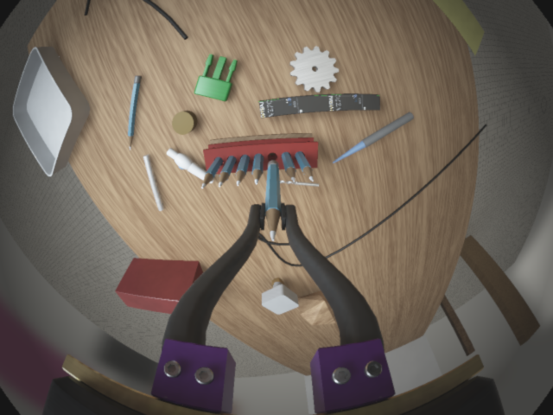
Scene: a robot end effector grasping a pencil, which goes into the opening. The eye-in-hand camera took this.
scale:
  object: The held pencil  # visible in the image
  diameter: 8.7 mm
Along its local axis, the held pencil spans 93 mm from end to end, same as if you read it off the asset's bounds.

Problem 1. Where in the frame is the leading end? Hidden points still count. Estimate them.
(273, 164)

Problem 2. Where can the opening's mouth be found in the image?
(272, 157)

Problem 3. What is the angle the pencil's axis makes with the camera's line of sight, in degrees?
19

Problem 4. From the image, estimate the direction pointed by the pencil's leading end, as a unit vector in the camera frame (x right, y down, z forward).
[-0.01, -0.52, 0.85]

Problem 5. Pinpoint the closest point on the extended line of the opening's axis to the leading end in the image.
(273, 167)

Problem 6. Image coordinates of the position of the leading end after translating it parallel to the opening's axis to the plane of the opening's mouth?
(272, 155)

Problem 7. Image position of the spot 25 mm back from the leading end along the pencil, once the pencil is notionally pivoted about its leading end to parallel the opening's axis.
(274, 176)

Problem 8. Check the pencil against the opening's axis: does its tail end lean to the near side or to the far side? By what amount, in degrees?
0 degrees

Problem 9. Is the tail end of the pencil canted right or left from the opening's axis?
left

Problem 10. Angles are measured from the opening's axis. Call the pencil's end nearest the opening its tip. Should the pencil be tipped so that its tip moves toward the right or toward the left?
Its tip should move toward the left.

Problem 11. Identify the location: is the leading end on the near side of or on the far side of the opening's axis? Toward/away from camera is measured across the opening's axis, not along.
near side

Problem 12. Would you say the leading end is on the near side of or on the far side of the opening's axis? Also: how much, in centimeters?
0.24 cm to the near side
